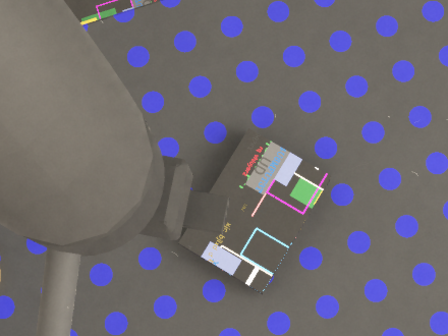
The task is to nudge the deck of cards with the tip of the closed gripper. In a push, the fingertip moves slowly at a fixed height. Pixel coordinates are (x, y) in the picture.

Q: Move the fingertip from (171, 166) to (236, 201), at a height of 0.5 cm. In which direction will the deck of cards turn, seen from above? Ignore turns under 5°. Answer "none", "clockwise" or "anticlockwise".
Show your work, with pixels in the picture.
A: In the picture, it goes mostly right.
The center of mass is at (255, 211).
The push's line passes through the center of mass.
Pushing right, through the center of mass, slides it with almost no turn.
Answer: none
